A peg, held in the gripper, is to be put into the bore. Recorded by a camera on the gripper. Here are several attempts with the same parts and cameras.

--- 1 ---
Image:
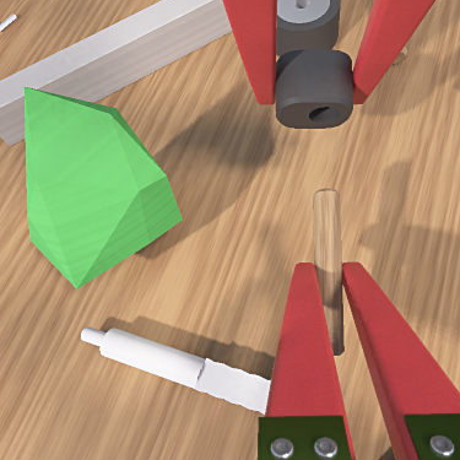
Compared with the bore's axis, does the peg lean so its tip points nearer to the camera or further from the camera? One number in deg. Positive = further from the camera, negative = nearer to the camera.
0
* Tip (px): (326, 191)
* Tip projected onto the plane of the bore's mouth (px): (324, 115)
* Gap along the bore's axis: 28 mm

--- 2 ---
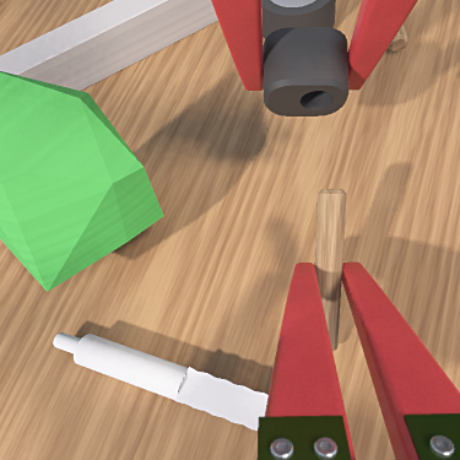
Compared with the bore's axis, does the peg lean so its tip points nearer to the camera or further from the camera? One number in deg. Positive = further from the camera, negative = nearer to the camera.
-21
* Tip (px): (332, 189)
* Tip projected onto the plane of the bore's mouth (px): (330, 106)
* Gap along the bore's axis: 29 mm

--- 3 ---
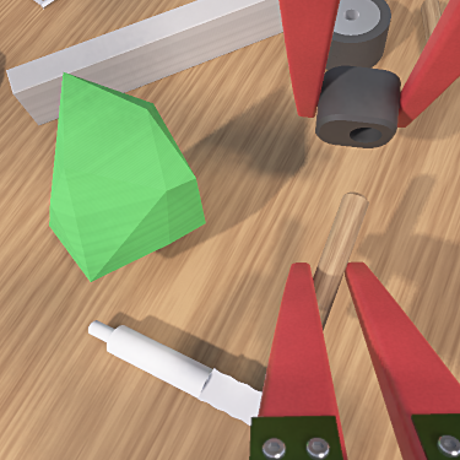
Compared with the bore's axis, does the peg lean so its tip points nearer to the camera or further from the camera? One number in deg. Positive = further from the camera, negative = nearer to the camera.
3
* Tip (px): (357, 196)
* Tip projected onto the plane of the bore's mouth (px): (362, 140)
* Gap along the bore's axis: 21 mm

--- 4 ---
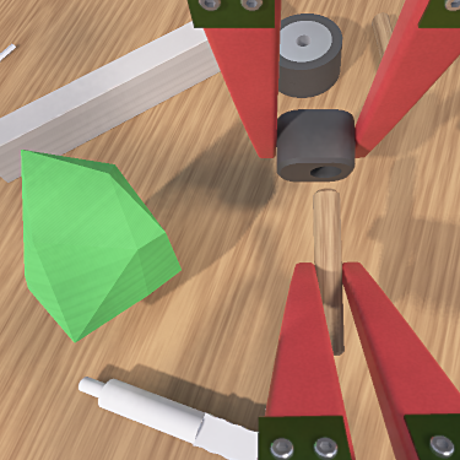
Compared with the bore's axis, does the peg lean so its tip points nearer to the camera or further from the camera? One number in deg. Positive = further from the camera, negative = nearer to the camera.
0
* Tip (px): (326, 191)
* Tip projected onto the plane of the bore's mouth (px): (325, 172)
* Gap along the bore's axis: 7 mm

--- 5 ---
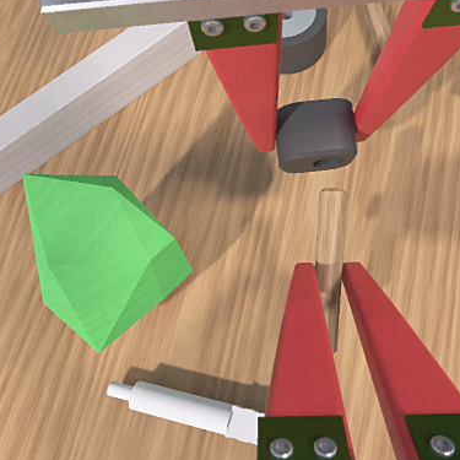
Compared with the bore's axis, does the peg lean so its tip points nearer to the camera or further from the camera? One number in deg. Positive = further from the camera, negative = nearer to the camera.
-4
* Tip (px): (333, 188)
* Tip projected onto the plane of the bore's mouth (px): (330, 157)
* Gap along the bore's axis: 11 mm

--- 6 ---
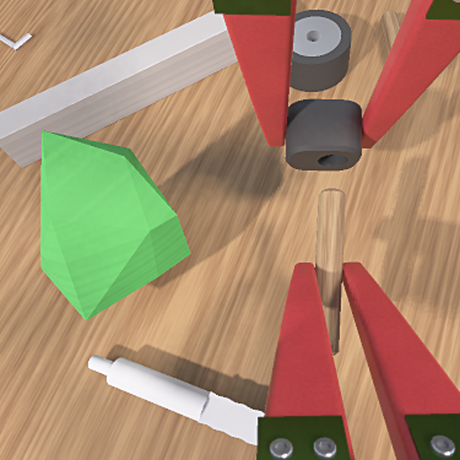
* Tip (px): (332, 191)
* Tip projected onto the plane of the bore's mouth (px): (332, 155)
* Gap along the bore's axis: 13 mm

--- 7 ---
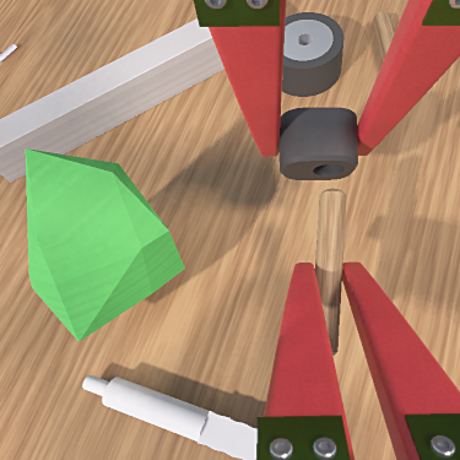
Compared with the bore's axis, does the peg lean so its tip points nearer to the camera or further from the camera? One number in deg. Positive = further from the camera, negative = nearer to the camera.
2
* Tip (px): (333, 191)
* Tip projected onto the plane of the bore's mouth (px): (332, 170)
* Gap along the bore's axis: 8 mm

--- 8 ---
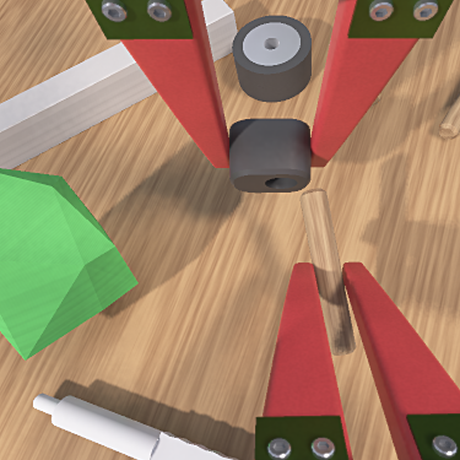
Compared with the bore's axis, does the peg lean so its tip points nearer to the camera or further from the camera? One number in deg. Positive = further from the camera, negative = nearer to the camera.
-6
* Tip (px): (312, 191)
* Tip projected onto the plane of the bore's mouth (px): (312, 185)
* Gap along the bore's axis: 2 mm
